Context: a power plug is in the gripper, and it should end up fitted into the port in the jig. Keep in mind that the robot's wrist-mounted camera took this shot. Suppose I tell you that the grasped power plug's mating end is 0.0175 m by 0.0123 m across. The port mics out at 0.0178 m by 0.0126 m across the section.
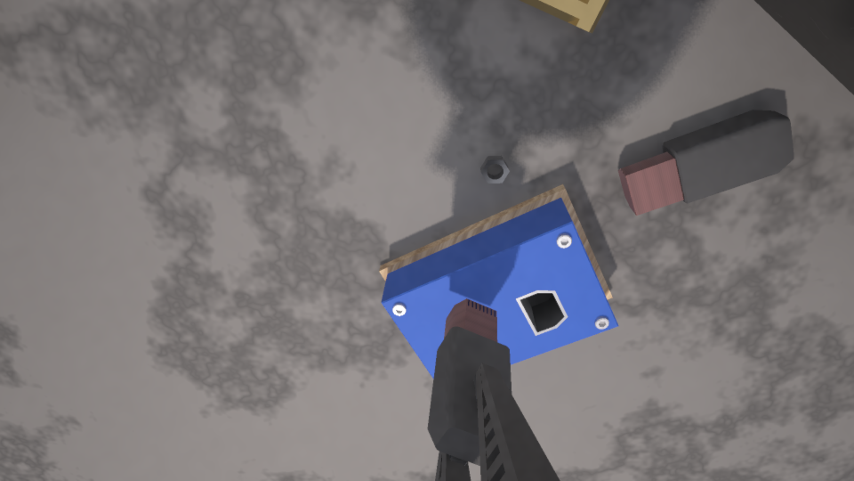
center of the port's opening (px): [543, 310]
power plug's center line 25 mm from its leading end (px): [472, 365]
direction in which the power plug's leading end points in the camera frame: [0.10, -0.53, 0.84]
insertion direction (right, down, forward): [0.05, -0.47, 0.88]
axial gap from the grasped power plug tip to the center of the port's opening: 12 mm
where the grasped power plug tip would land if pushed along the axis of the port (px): [473, 297]
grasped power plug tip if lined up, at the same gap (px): [548, 329]
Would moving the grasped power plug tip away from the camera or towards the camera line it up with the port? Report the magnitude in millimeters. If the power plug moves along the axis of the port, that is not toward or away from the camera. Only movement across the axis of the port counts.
11 mm away
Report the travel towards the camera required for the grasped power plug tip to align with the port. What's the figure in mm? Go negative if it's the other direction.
-11
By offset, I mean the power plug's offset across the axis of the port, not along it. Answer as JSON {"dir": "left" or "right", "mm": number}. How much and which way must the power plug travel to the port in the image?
{"dir": "right", "mm": 26}
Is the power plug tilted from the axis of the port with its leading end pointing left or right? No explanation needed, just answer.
right
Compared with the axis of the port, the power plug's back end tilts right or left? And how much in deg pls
4° left
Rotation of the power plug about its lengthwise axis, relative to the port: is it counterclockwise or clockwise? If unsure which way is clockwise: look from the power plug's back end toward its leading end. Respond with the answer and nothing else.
counterclockwise
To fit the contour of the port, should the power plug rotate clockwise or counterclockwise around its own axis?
clockwise
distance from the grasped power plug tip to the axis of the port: 28 mm
